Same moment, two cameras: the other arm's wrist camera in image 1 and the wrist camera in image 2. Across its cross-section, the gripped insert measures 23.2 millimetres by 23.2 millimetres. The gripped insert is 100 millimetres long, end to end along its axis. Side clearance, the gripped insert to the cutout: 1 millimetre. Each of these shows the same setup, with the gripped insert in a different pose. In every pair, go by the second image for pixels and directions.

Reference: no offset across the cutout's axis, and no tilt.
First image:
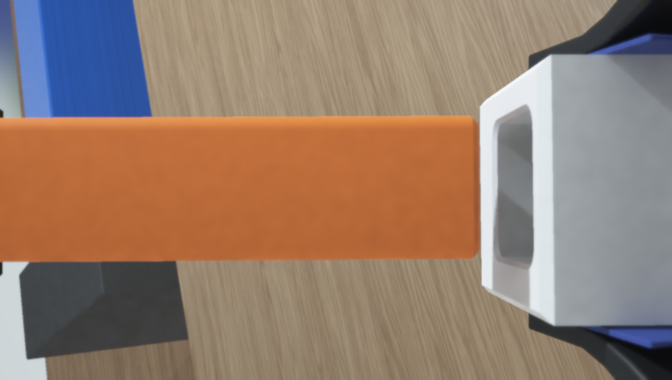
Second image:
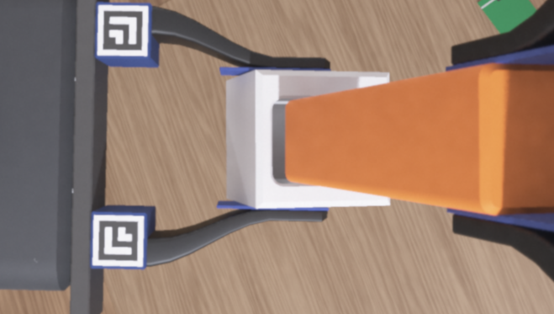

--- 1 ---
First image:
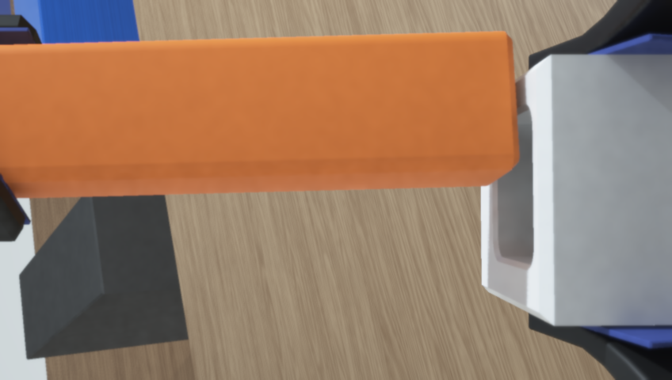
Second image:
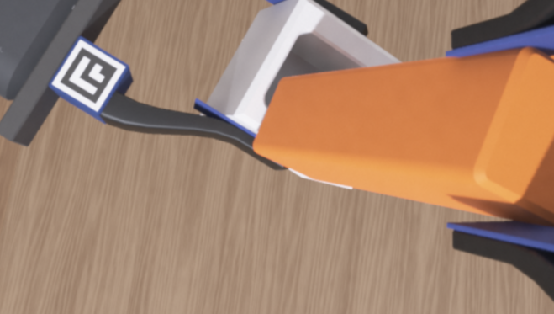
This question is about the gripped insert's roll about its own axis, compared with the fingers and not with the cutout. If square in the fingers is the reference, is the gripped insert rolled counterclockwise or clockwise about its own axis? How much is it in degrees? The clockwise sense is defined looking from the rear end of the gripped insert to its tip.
Clockwise, 24°

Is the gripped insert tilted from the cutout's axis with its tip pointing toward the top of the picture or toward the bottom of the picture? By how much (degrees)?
0°

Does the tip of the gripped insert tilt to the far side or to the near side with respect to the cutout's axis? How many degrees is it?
Near side, 2°

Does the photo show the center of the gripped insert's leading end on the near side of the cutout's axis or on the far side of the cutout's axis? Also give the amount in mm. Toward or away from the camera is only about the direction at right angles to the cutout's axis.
Near side, 6 mm

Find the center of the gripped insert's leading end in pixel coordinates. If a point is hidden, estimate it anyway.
(299, 128)

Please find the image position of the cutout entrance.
(318, 87)
